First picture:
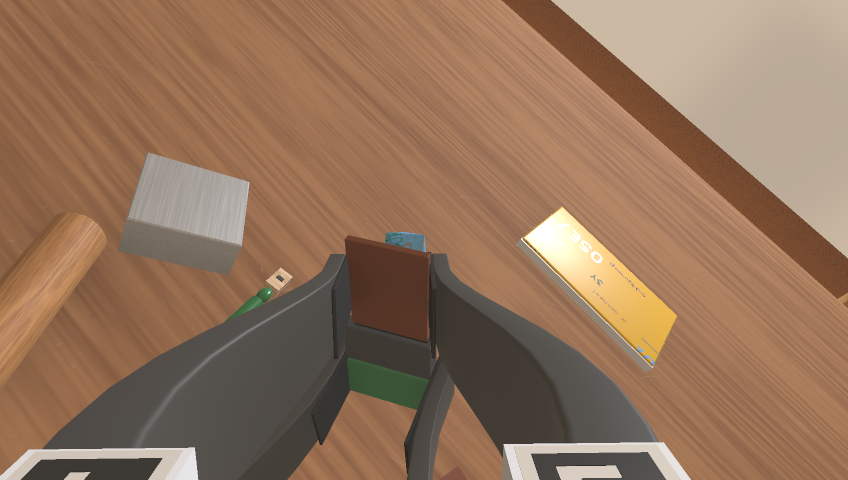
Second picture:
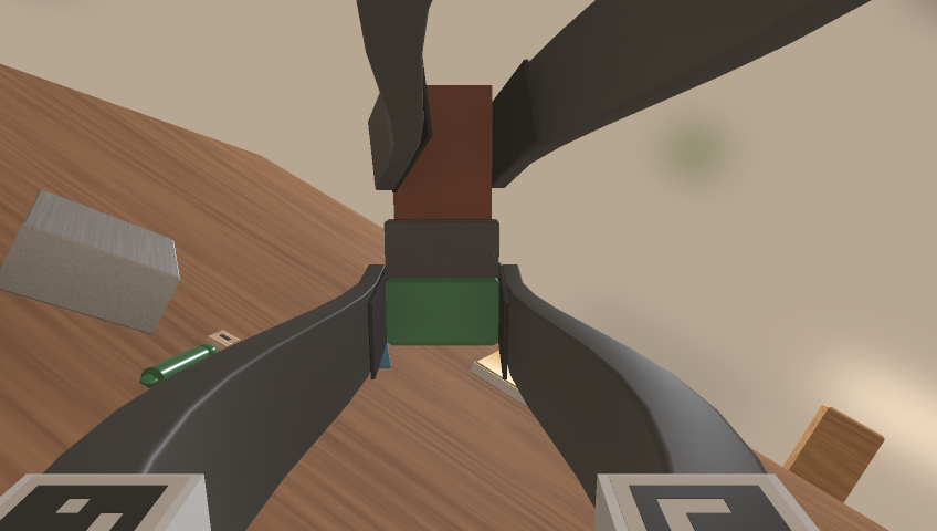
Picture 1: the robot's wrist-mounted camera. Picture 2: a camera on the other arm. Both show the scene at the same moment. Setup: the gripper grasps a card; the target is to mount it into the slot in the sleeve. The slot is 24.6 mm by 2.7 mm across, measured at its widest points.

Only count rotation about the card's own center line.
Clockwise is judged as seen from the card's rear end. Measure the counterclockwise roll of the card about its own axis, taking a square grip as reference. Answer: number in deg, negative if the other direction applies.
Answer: -20
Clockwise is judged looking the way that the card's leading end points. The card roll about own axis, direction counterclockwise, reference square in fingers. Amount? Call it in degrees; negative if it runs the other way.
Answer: -20
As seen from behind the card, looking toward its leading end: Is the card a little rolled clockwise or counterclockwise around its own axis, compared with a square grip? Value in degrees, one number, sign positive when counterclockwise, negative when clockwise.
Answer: -20
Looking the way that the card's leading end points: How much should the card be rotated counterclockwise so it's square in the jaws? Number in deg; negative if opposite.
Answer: +20
